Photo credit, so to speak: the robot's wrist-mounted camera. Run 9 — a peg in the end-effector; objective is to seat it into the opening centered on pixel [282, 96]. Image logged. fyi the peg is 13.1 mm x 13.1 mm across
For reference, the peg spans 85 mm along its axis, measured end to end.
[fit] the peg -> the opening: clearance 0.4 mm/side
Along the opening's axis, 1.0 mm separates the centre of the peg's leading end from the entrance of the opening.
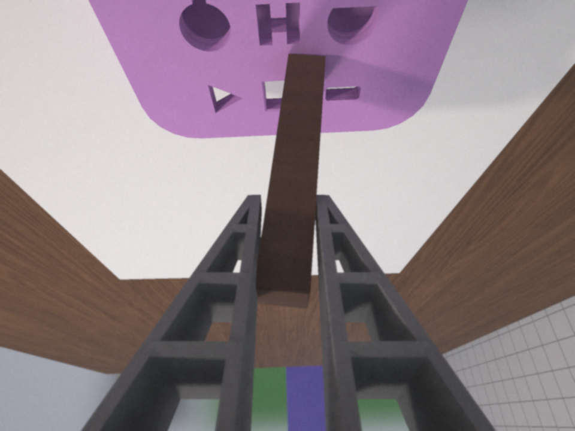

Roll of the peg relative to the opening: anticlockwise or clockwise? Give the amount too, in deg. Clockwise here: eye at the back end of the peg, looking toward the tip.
Clockwise, 2 deg
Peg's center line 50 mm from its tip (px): (294, 181)
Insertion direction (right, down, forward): [-0.04, -0.86, 0.51]
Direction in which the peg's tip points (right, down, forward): [0.09, -0.86, 0.50]
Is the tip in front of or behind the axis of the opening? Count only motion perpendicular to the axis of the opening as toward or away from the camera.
In front
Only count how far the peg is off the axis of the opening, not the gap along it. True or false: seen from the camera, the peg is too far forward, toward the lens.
True
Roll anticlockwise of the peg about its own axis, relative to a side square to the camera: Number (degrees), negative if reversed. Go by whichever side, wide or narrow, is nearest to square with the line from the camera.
2
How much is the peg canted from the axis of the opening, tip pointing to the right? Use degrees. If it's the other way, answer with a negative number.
8
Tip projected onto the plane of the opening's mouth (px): (306, 68)
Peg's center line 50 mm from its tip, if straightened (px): (316, 181)
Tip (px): (306, 70)
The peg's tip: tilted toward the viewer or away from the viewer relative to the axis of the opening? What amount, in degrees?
0 deg
